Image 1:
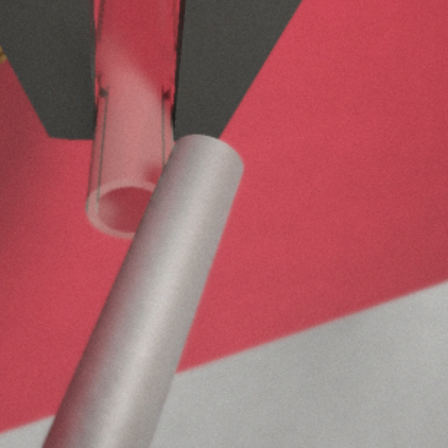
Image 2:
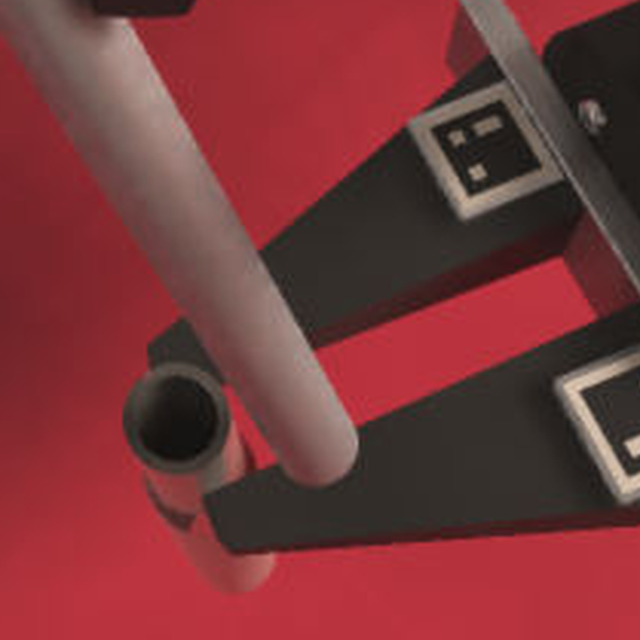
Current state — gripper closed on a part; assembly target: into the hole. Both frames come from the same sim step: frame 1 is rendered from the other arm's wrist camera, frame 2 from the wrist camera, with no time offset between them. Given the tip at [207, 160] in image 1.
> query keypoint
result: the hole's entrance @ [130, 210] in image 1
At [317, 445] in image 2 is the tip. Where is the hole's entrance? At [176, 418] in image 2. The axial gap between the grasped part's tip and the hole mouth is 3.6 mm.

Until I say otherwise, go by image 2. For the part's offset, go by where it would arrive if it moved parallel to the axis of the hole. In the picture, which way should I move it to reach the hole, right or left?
left
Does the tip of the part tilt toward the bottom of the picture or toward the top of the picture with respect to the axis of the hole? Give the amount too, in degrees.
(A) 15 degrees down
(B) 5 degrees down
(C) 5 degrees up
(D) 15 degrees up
A
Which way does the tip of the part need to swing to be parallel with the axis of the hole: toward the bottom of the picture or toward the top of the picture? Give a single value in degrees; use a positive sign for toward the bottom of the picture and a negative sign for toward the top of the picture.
-15
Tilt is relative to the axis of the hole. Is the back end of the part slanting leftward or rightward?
It slants leftward.
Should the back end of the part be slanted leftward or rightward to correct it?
It should be slanted rightward.
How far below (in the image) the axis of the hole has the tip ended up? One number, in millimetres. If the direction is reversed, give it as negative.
4.8
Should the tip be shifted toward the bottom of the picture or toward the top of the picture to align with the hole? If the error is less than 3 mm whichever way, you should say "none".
Up
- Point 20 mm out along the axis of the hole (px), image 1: [126, 321]
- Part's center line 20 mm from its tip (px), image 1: [160, 281]
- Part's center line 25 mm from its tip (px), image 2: [258, 347]
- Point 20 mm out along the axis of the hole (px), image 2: [160, 382]
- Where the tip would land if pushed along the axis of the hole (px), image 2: [317, 451]
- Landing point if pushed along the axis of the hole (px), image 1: [206, 142]
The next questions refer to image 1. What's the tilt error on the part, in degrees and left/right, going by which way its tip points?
20° right
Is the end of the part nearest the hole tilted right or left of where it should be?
right
